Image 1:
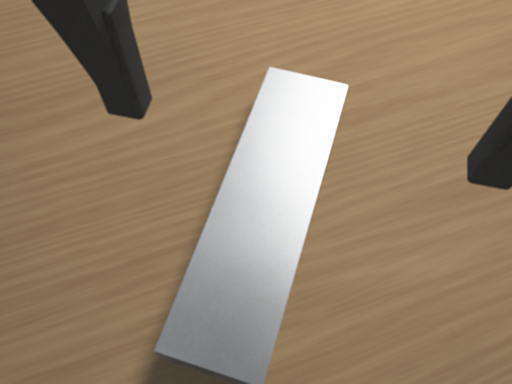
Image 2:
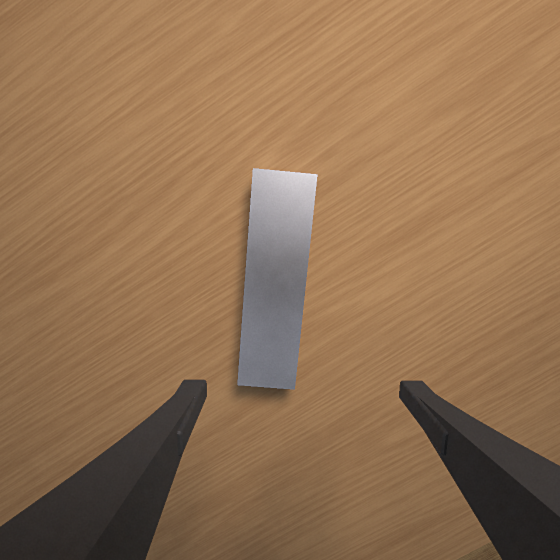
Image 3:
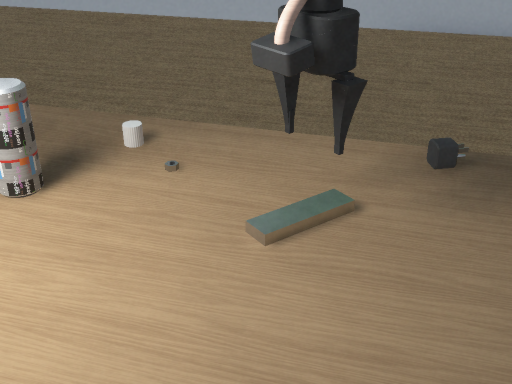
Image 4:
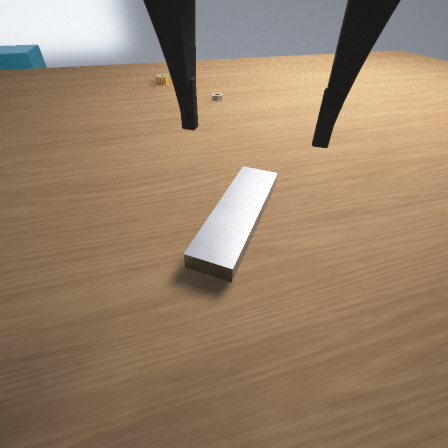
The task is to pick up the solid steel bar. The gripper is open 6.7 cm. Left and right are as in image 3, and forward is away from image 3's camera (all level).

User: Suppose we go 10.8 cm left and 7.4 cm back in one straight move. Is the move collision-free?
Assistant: Yes.
